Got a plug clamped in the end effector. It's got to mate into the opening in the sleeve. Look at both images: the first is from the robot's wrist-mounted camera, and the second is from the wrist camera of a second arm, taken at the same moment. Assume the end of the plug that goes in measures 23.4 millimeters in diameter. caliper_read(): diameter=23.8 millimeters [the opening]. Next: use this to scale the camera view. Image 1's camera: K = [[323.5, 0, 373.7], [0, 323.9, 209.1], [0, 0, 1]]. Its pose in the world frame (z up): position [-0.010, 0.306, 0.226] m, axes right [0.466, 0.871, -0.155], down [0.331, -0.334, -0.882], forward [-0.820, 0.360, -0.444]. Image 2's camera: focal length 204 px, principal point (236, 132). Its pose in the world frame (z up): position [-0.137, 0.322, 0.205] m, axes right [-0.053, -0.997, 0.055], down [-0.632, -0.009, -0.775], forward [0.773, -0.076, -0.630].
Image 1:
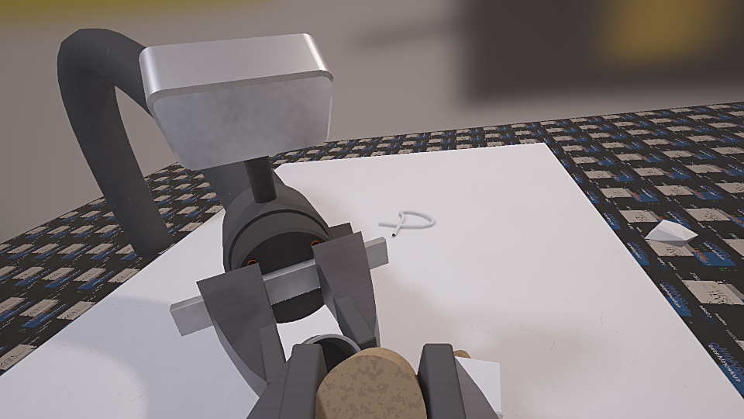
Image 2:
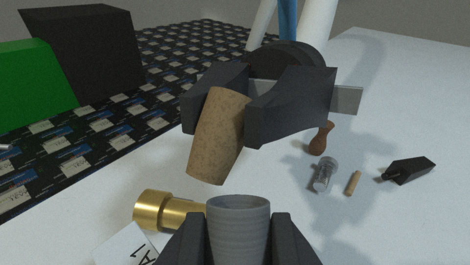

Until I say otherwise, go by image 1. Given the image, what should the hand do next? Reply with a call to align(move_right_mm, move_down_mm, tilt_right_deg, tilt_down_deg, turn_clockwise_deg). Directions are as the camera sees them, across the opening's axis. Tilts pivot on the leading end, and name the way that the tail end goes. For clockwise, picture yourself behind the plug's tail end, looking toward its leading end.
align(-16.9, -0.8, 19, -8, 0)

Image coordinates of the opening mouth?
(330, 374)

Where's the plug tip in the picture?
(383, 378)

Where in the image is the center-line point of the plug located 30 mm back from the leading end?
(373, 405)

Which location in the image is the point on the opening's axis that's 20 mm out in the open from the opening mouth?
(336, 378)

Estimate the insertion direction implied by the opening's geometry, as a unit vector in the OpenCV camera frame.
[-0.22, 0.40, 0.89]

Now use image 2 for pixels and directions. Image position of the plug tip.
(204, 178)

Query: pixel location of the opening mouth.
(238, 200)

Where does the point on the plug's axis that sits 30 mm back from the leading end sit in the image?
(227, 117)

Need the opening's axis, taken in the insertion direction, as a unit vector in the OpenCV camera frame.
[0.00, 1.00, -0.09]

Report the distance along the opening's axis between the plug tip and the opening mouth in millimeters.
8.4 mm

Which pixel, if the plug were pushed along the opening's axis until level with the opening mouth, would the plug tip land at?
(204, 196)

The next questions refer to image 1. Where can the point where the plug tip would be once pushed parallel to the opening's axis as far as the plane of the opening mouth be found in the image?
(377, 376)
